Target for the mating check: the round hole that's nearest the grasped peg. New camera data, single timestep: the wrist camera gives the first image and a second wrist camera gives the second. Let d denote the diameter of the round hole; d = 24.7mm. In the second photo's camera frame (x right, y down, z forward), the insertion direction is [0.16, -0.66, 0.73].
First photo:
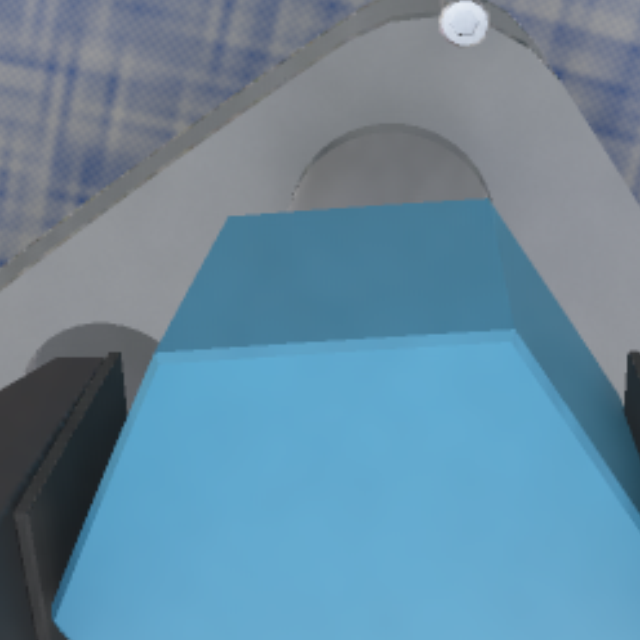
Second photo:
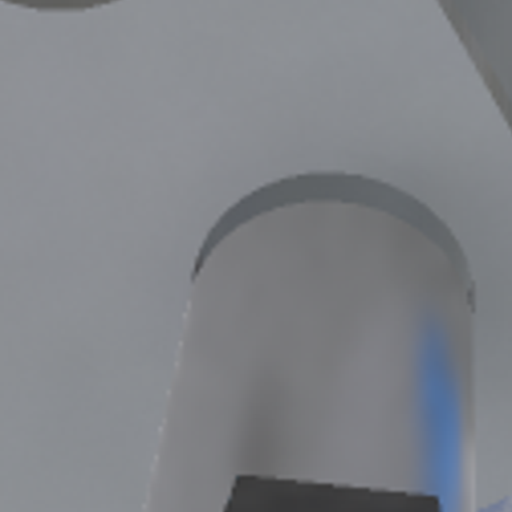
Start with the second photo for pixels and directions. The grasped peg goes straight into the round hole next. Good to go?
Yes. It's lined up and straight, so push it straight in.
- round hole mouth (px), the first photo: (391, 222)
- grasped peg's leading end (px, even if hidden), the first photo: (390, 229)
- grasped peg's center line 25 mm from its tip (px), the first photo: (385, 299)
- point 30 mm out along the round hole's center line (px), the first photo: (384, 307)
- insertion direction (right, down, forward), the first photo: [0.00, -0.42, 0.91]
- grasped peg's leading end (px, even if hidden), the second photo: (330, 315)
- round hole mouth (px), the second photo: (332, 298)
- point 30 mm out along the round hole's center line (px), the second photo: (311, 503)
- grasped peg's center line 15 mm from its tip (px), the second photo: (321, 412)
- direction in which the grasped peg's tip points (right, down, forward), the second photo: [0.15, -0.66, 0.73]
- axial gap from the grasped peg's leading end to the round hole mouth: 2.9 mm
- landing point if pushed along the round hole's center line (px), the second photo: (332, 298)
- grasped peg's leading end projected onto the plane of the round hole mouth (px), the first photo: (391, 222)
